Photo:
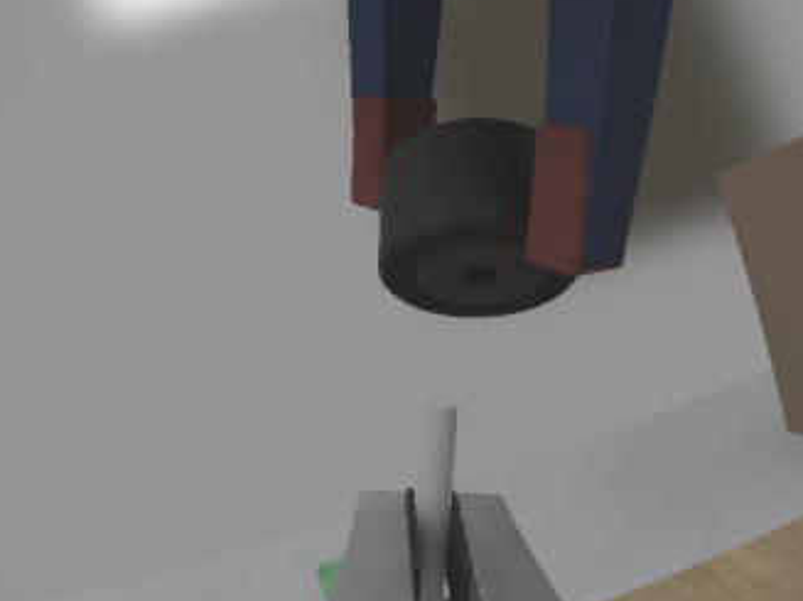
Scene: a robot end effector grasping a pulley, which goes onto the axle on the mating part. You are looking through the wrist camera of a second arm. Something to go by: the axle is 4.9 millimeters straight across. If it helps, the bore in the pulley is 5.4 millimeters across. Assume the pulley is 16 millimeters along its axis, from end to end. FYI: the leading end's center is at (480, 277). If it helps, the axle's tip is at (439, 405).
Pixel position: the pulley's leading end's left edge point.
(378, 278)

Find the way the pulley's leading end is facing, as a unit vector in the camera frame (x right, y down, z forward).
[-0.02, 0.92, -0.40]

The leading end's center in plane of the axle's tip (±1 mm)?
no

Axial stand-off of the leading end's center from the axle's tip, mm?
17.3 mm

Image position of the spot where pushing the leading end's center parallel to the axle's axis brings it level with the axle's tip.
(472, 403)

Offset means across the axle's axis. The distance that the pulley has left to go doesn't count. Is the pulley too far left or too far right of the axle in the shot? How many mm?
Right, 4.4 mm

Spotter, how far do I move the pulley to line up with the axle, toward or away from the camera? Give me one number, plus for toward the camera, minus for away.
+2.3 mm

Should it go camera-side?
Yes.

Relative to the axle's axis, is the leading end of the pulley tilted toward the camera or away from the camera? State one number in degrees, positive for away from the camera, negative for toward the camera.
-31

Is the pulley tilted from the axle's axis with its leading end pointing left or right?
right
